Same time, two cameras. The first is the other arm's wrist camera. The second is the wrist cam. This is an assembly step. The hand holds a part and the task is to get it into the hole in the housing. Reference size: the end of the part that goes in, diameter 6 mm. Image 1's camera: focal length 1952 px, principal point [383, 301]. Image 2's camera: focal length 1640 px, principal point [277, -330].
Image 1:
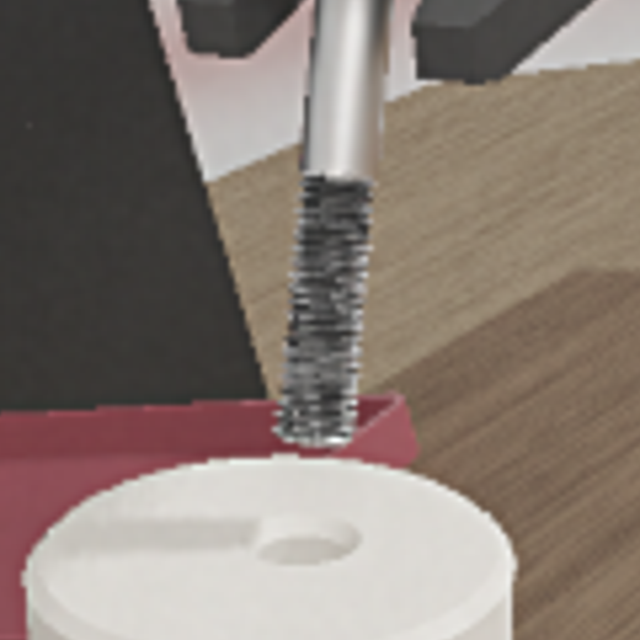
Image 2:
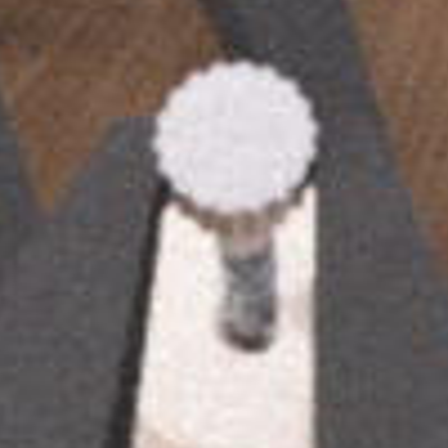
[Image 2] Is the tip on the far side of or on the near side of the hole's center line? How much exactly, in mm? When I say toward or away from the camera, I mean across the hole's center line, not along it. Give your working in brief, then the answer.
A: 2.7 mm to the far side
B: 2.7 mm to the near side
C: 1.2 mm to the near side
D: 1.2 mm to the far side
Image 2: tip at [252, 306], hole at [252, 321]
Image 1: tip at [314, 437], hole at [300, 539]
Let g be the gap along the axis, d the offset away from image 2's camera, and s the offset to the right in image 2
s ≈ 0.0 mm
In image 2 it looks 1.5 mm out along the axis: 0.53 g + 0.85 d = 1.5
In image 1 it looks 7.5 mm out along the axis: 0.91 g - 0.39 d + 0.17 s = 7.5
Solving: g = 7.1 mm, d = -2.7 mm
Answer: B
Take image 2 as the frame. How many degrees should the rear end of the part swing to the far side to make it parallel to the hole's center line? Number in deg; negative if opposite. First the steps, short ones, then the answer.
If it were straight, the part would be seen about 33° from end-on
It's seen about 21° from end-on
Its rear end leans 33 - 21 = 12° to the near side, so its tip points to the far side
Answer: 12
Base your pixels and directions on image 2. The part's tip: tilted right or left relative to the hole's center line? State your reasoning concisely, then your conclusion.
Tip at [252, 306]
30 mm back along its center line: [239, 180]
If it were straight, that would be at [250, 125]
The difference has a component of 11.1 px left
At about 10.6 px/mm, that's 11.1 / 10.6 = 1.0 mm
Its rear end leans asin(1.0 / 30) = 2° that way, so its tip points right
Answer: Right
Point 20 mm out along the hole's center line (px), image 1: [295, 282]
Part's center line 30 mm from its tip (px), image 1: [351, 32]
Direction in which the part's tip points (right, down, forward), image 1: [-0.10, 0.98, 0.14]
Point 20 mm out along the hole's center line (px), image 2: [251, 210]
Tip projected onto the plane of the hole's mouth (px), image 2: [252, 343]
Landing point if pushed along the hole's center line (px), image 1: [315, 524]
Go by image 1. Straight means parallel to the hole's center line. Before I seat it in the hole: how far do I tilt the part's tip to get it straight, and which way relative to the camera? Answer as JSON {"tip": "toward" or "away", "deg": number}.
{"tip": "away", "deg": 10}
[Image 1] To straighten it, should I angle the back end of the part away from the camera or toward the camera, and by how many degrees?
Toward the camera, 10 degrees
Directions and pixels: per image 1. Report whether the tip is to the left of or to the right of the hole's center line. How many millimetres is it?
Right, 1.1 mm
